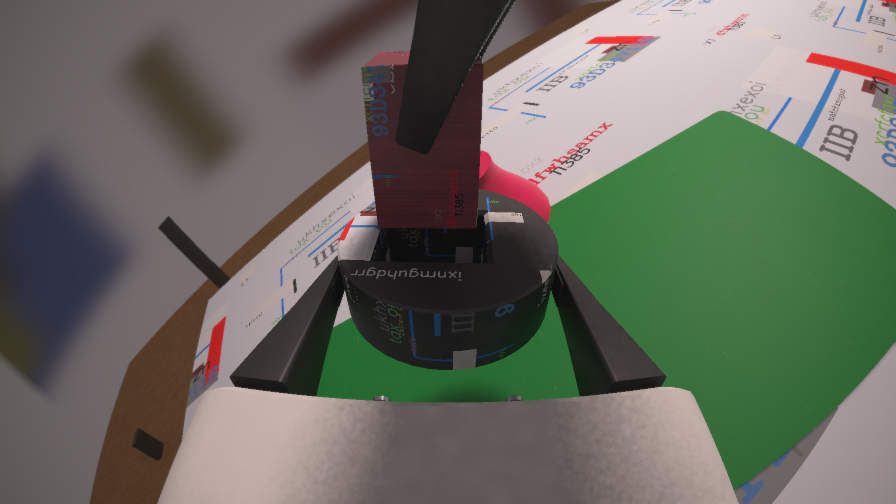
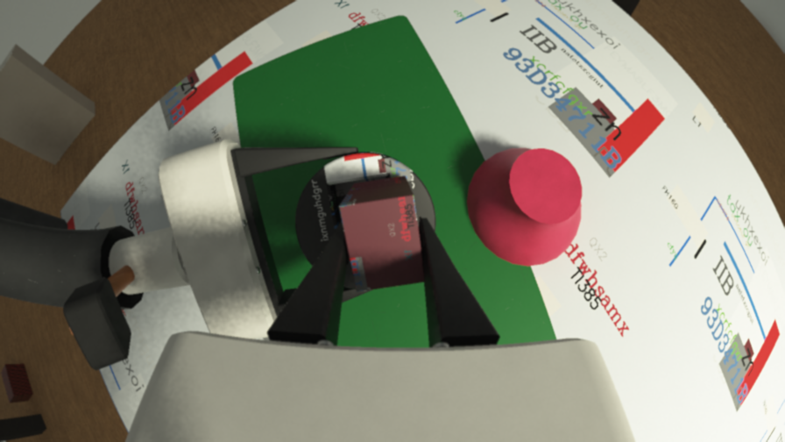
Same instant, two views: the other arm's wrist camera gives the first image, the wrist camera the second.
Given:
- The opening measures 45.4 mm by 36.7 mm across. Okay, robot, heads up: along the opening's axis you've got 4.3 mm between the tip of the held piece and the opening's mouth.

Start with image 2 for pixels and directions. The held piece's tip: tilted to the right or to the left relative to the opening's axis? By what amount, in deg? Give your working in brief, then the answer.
Tip at (384, 211)
50 mm back along its center line: (384, 235)
If it were straight, that would be at (389, 234)
The difference has a component of 5.6 px to the left
At about 2.11 px/mm, that's 5.6 / 2.11 = 2.7 mm
Its rear end leans asin(2.7 / 50) = 3° that way, so its tip points to the right
Answer: 3° right
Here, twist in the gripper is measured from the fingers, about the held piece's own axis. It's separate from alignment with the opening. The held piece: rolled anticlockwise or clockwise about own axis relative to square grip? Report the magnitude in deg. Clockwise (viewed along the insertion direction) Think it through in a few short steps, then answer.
Across its tip, its midline runs from (359, 214) to (409, 207)
Square in the fingers, that would run from (359, 210) to (410, 211)
So it's rolled about 10° anticlockwise
Answer: 10° anticlockwise
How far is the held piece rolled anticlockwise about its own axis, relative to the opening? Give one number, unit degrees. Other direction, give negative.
1
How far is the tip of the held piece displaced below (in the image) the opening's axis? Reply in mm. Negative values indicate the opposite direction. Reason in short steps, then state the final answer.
Tip at (384, 211), opening at (363, 215)
Gap along the axis ≈ 4.3 mm
Pushed straight in, it lands at (384, 209)
Its miss has a component of 5.6 px toward the top of the picture
Scale that way ≈ 1.54 px/mm
Offset = 5.6 / 1.54 = 3.6 mm
Answer: -3.6
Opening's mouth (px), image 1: (431, 233)
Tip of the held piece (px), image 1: (429, 208)
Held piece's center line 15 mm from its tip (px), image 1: (428, 177)
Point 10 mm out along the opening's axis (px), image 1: (430, 212)
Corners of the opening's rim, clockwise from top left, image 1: (385, 210), (484, 212), (488, 260), (369, 258)
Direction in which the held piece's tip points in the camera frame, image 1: [0.00, 0.78, 0.62]
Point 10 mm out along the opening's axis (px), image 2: (363, 219)
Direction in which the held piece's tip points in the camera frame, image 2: [-0.02, -0.26, 0.97]
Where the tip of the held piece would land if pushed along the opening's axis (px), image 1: (429, 216)
